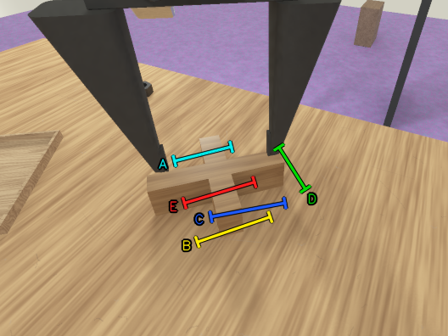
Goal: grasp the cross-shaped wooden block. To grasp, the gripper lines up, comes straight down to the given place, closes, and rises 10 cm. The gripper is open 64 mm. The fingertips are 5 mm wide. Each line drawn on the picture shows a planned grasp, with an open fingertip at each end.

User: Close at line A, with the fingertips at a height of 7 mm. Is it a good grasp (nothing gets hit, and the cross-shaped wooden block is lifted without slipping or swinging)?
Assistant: No.
